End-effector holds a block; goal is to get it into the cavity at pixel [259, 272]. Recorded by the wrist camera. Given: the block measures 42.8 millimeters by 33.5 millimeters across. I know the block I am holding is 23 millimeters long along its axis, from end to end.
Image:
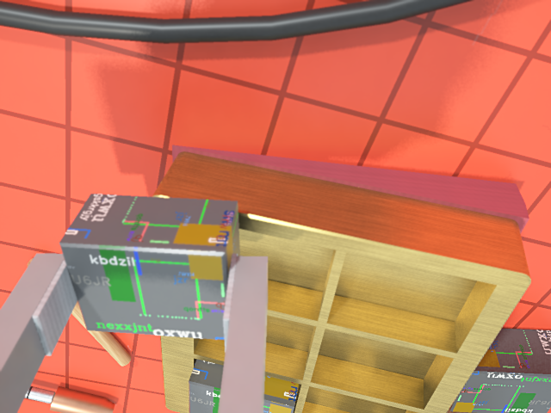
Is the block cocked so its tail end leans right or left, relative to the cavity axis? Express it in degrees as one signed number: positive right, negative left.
5
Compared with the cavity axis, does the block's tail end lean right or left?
right
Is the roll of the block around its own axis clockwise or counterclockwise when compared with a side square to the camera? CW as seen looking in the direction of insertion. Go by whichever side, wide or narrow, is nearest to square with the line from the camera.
counterclockwise
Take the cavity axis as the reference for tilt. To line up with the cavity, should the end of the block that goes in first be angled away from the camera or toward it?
toward
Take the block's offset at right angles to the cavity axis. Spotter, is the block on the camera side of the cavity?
Yes
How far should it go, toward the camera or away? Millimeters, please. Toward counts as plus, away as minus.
-7 mm
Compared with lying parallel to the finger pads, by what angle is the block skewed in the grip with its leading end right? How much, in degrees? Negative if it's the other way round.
4
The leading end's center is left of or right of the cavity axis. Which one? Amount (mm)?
30 mm left
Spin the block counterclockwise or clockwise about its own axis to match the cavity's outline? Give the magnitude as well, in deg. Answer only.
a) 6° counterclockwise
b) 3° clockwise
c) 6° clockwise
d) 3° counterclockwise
c
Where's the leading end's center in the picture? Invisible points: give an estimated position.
(170, 240)
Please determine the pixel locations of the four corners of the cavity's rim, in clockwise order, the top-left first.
(193, 218), (336, 249), (317, 321), (193, 292)
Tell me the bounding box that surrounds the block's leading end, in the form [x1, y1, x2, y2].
[94, 194, 239, 282]
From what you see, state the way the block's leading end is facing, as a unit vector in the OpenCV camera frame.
[0.08, -0.59, 0.80]
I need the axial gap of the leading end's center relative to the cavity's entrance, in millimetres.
7
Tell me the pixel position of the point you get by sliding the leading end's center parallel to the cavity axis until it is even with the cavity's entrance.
(178, 226)
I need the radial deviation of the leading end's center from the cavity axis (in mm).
30
